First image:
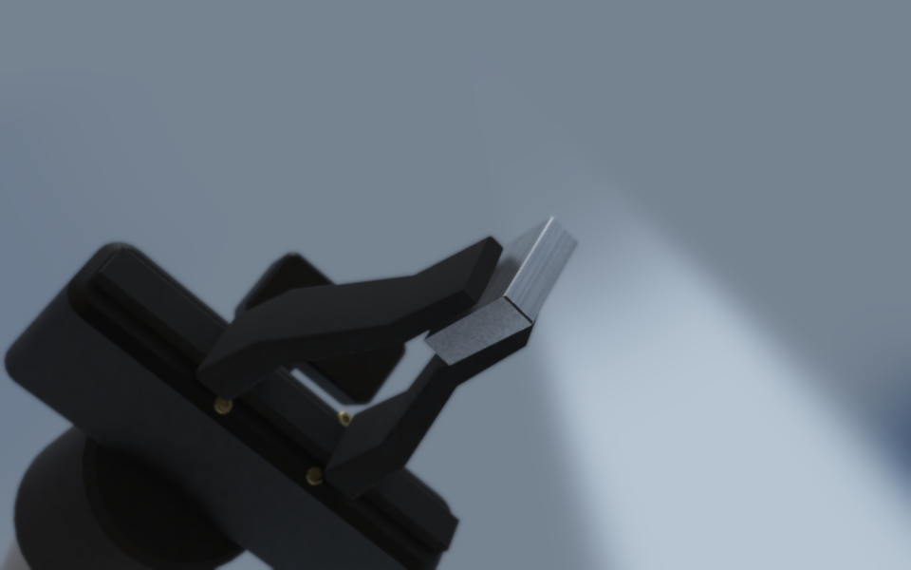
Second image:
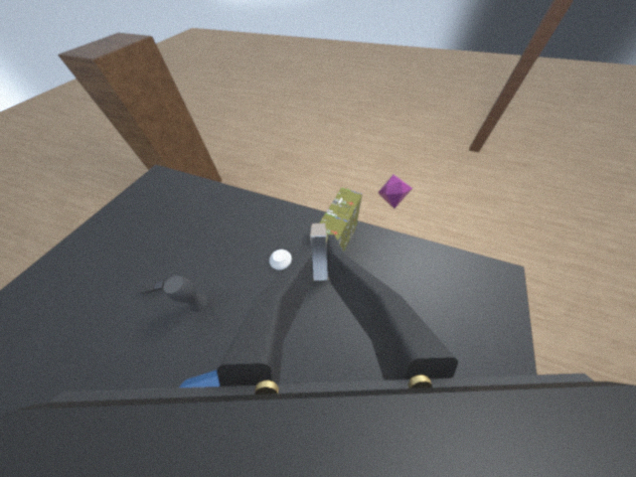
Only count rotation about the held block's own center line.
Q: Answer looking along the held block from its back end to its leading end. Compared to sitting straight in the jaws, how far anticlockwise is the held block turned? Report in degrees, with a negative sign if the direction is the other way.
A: 4
